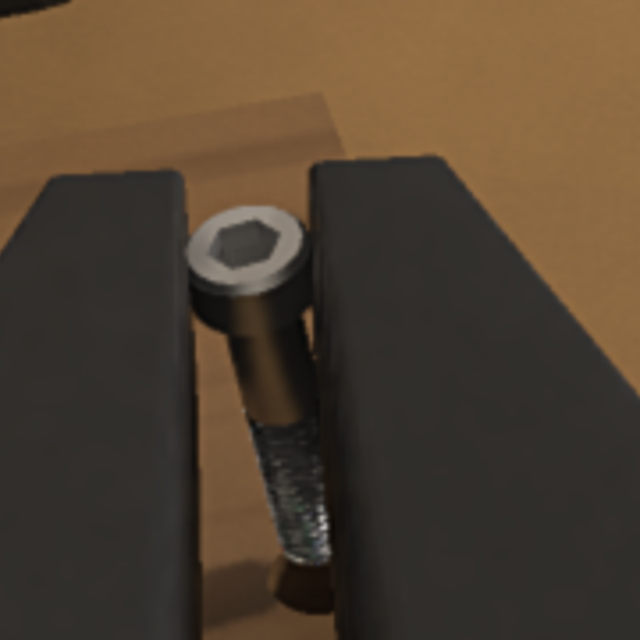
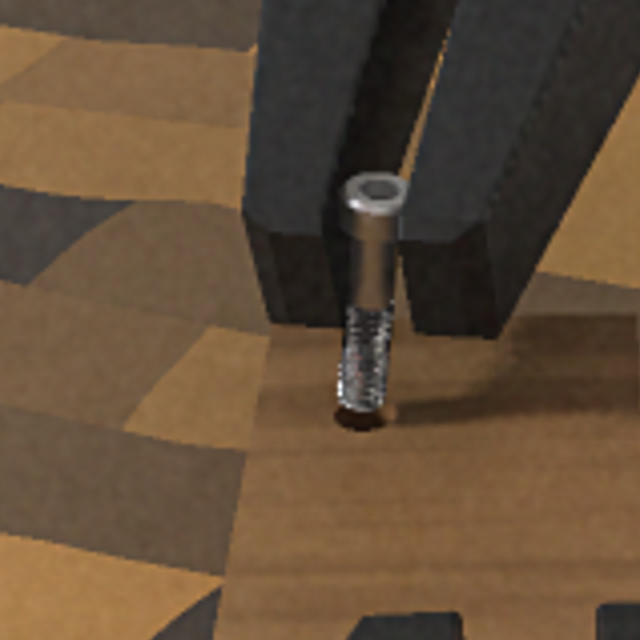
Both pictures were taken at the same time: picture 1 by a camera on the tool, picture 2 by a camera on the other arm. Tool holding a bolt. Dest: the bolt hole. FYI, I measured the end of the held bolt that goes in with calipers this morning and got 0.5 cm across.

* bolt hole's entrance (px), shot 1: (319, 577)
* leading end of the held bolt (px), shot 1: (317, 537)
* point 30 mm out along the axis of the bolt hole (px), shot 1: (307, 217)
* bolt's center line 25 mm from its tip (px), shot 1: (244, 244)
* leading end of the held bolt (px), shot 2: (361, 398)
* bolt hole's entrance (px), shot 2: (365, 414)
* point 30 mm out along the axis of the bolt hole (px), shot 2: (344, 159)
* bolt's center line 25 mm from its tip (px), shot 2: (380, 189)
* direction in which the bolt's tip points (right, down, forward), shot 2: [-0.09, 0.71, 0.70]
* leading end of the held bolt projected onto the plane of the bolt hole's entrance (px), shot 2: (363, 419)
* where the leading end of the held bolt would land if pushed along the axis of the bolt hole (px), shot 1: (317, 566)
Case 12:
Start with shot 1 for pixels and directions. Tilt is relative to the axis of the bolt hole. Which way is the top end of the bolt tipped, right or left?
It's tipped left.
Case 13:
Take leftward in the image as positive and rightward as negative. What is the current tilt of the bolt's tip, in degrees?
-8°
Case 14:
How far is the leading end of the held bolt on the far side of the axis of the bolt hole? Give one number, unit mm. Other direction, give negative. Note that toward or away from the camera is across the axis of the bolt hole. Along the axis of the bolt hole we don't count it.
1.0
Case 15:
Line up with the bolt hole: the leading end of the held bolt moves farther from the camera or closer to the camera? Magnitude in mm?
closer, 1.0 mm
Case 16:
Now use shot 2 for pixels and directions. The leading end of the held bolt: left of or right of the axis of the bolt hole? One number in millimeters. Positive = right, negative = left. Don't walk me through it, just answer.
-0.3
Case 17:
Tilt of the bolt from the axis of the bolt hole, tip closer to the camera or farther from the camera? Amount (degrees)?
farther, 3 degrees
